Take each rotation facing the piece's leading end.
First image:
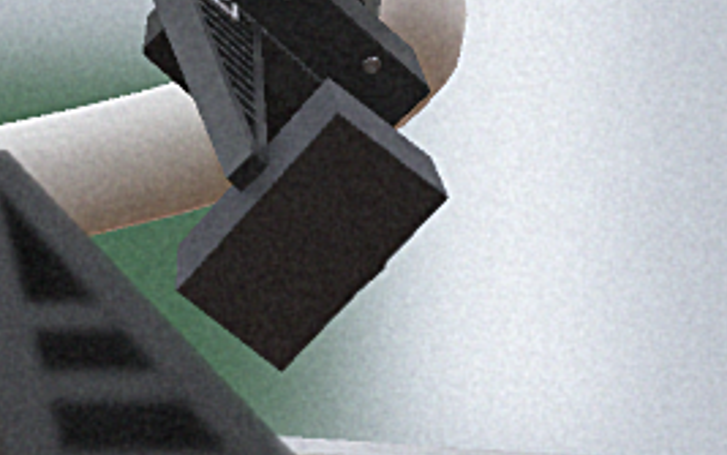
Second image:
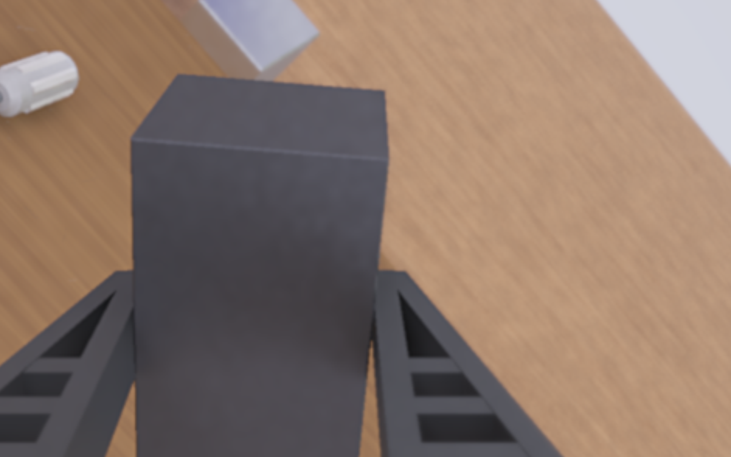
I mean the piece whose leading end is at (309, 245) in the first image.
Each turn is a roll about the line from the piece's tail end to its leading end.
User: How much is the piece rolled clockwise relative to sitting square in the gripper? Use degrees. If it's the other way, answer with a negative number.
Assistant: -4
